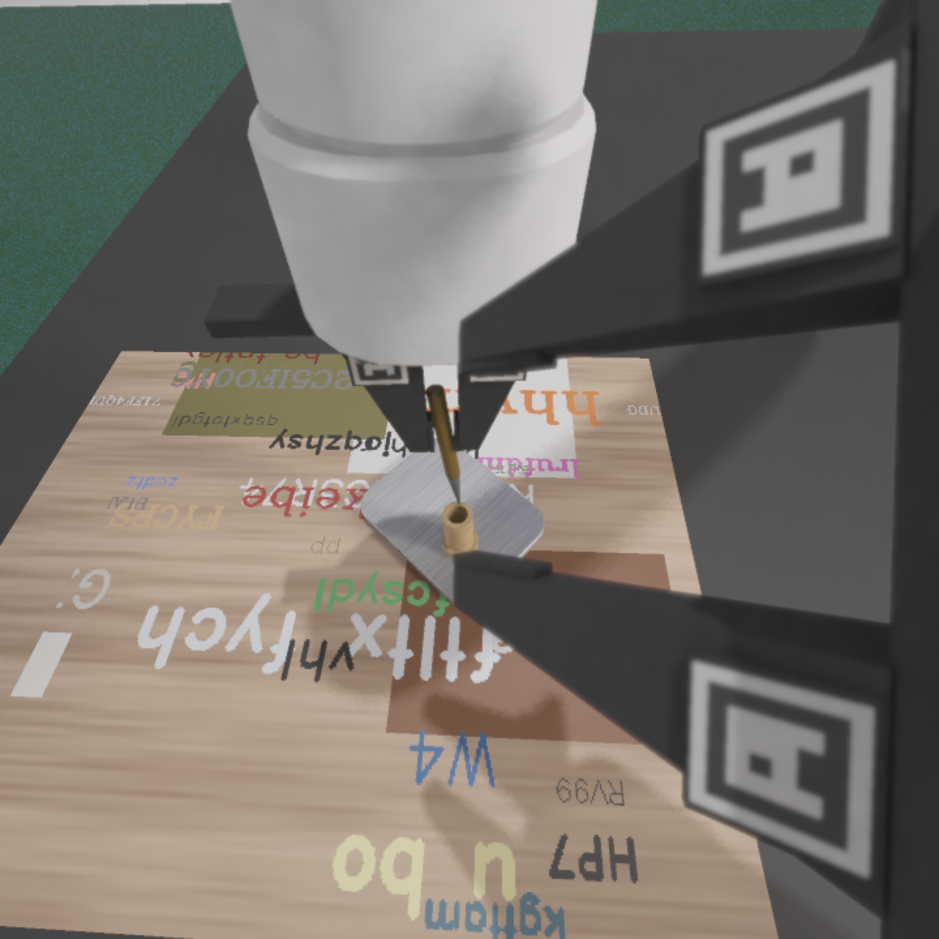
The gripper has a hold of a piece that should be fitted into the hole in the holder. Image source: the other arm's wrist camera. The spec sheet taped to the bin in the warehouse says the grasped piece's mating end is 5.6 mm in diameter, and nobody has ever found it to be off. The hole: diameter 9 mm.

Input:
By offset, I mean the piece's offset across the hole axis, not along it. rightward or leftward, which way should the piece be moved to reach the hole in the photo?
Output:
leftward
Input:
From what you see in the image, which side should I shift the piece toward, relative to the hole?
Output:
The left
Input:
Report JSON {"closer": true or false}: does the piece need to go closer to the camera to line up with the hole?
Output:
{"closer": true}
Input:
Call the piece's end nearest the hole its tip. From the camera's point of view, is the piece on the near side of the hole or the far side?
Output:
The far side.
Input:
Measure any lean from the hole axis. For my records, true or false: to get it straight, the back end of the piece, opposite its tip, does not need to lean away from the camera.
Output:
True
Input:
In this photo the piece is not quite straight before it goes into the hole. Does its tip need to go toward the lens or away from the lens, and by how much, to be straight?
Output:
Away from the lens, 2°
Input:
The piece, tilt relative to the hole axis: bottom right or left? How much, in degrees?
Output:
4 deg right
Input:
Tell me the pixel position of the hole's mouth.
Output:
[457, 514]
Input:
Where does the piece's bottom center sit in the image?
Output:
[459, 503]
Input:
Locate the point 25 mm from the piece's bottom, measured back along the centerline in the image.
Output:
[452, 470]
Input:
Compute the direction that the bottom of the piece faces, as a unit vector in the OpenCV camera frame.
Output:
[0.09, 0.57, 0.81]
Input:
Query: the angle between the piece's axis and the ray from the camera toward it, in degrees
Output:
32
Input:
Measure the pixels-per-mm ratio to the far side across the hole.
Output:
2.1
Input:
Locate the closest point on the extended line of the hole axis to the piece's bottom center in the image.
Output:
[457, 514]
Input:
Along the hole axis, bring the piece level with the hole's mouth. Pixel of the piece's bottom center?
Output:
[459, 503]
